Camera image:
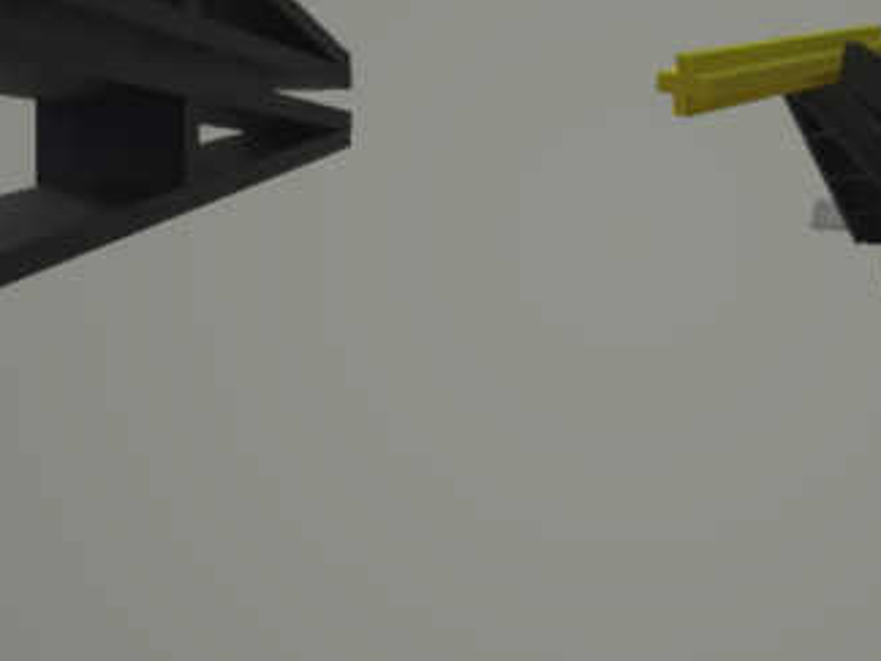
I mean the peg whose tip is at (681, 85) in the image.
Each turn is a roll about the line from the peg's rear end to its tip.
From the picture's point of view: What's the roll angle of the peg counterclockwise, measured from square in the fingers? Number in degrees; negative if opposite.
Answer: -8
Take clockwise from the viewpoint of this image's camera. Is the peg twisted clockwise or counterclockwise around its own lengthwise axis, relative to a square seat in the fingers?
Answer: Clockwise
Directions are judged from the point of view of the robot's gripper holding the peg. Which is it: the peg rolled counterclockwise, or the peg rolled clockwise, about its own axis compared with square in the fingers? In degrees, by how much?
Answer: Counterclockwise, 8°
